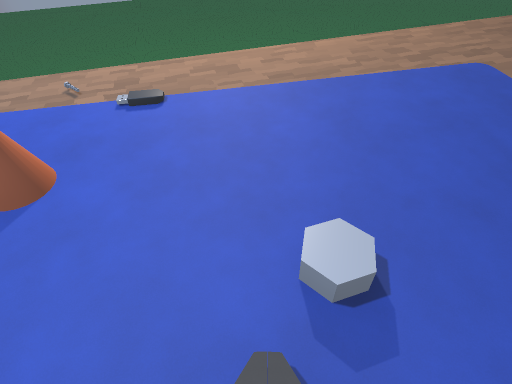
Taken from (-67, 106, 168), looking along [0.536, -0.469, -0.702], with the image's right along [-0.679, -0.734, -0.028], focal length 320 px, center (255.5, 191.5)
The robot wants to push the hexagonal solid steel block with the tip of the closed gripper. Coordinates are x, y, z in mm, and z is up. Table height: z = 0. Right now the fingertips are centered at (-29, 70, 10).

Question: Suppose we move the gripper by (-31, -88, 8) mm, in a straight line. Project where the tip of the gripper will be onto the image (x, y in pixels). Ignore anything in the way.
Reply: (429, 271)

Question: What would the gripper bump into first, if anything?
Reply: Nothing

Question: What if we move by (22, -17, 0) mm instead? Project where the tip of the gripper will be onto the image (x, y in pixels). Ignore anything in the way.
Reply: (261, 298)

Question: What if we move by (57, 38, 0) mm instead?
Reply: (133, 321)

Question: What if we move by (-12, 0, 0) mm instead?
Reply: (287, 376)

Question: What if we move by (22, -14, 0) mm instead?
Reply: (257, 302)
